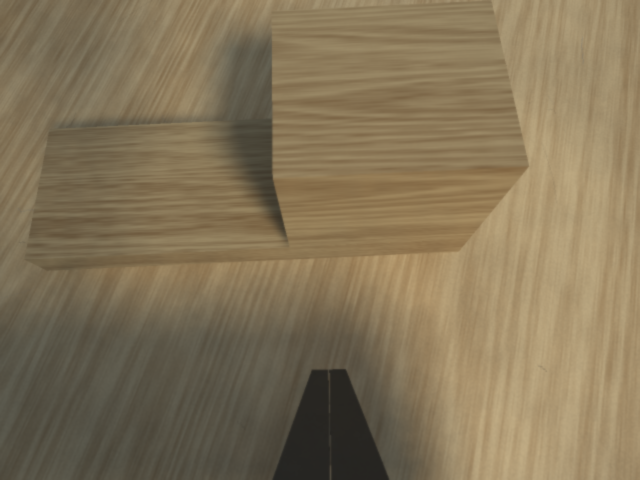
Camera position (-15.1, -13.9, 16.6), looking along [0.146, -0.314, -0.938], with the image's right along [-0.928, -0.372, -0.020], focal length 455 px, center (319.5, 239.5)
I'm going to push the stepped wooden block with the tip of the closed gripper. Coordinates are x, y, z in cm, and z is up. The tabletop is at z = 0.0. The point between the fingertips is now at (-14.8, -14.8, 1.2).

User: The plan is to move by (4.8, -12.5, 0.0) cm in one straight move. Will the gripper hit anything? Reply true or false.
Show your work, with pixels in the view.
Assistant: Path of the gripper's tip: (329, 378) to (330, 51)
Height above the table: 1.2 cm to 1.2 cm
After 4.3 cm, a finger hits the stepped wooden block at (314, 243).
Answer: true
